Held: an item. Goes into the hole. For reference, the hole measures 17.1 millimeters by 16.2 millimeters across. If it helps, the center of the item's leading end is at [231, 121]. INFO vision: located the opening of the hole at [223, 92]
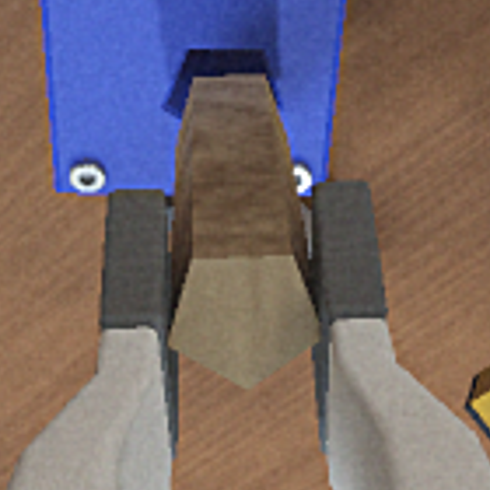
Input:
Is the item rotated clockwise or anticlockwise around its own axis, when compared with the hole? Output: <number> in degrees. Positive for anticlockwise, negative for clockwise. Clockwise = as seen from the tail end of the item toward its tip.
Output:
4
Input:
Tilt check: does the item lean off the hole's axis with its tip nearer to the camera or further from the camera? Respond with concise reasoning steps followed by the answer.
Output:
If it were straight, the item would be seen about 38° from end-on
It's seen about 20° from end-on
Its tail end leans 38 - 20 = 18° nearer to the camera, so its tip points further from the camera
Answer: further
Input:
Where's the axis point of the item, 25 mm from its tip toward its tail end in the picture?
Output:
[235, 188]
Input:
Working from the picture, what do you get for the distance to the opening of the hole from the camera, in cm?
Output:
18.9 cm
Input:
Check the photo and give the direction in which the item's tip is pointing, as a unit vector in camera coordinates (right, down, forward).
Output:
[-0.04, -0.38, 0.92]
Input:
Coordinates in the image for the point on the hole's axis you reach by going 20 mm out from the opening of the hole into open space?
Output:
[226, 180]
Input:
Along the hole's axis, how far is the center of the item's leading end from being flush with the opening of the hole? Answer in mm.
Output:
6.1 mm
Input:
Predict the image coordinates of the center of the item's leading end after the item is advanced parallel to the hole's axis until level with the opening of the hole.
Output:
[230, 96]
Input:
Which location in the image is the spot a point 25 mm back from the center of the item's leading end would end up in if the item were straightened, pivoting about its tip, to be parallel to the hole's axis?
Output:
[236, 239]
